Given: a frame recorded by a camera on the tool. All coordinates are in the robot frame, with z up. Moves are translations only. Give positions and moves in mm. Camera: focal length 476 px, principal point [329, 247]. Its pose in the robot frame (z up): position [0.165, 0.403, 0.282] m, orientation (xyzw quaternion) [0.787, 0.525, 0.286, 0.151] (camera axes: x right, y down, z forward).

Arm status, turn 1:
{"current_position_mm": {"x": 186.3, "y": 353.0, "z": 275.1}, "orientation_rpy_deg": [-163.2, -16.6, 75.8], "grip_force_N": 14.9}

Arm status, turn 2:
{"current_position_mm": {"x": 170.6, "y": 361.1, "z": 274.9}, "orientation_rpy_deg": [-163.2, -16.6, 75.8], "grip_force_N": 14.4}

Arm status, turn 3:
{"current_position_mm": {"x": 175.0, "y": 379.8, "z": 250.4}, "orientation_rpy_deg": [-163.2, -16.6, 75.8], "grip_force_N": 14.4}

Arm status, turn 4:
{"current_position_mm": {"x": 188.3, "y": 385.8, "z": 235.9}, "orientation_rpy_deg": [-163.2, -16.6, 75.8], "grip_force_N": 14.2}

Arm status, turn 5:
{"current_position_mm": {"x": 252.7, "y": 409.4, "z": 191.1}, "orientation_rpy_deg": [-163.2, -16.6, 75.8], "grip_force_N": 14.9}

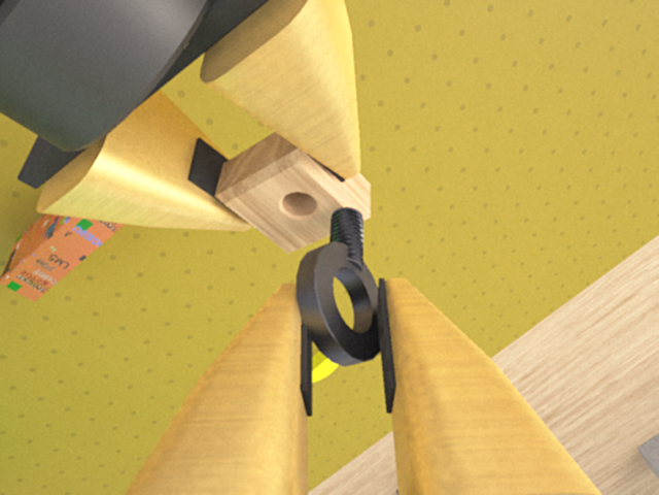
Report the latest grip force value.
14.9 N
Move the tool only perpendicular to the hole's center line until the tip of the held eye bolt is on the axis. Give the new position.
{"x": 245.1, "y": 397.4, "z": 187.4}
